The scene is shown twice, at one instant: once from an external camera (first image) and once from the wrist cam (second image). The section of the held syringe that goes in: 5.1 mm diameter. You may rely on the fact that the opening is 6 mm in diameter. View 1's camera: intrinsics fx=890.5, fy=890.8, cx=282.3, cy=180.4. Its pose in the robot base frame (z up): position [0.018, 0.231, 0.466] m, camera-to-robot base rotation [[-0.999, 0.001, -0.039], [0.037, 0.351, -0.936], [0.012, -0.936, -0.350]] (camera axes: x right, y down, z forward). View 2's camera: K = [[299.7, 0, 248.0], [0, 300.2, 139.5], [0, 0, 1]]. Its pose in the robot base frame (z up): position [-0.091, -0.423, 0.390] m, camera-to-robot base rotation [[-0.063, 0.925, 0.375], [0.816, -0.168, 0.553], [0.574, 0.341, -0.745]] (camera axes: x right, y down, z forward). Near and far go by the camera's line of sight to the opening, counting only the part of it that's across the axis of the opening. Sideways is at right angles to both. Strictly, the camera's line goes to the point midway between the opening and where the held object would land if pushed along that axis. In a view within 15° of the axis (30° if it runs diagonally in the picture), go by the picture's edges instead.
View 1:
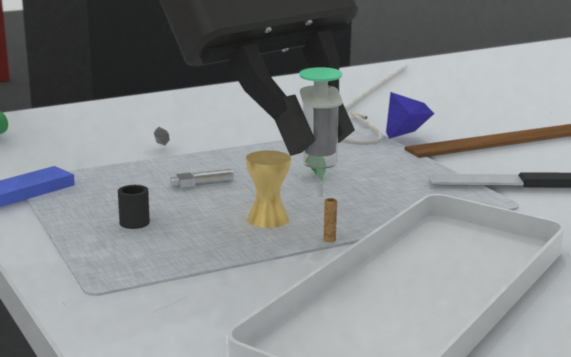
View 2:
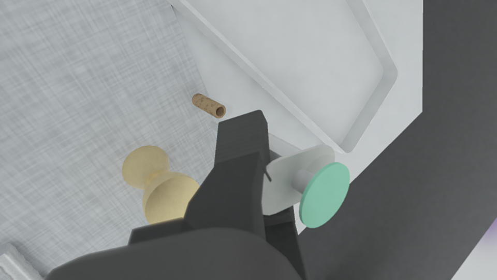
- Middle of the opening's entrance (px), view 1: [330, 200]
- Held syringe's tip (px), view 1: [320, 195]
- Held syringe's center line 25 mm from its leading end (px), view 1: [320, 162]
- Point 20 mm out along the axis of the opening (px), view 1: [331, 172]
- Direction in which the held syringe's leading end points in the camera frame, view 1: [0.01, 0.92, 0.38]
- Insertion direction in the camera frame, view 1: [-0.01, 0.94, 0.35]
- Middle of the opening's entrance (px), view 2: [220, 111]
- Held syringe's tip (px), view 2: [211, 124]
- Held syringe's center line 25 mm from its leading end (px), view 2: [235, 139]
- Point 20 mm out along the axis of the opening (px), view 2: [238, 121]
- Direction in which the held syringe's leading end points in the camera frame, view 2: [-0.60, -0.36, 0.71]
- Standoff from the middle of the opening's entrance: 1 mm
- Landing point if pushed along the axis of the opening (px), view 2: [211, 124]
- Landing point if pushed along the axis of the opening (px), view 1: [320, 196]
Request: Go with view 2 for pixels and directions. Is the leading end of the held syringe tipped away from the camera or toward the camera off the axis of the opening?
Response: Toward
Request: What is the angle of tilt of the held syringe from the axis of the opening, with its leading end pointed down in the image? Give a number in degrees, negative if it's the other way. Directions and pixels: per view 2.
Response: 0
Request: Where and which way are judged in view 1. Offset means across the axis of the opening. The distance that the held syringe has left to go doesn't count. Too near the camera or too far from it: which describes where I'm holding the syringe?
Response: Too far from it.
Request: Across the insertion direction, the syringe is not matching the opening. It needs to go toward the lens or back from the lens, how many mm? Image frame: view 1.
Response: Toward the lens, 5 mm.
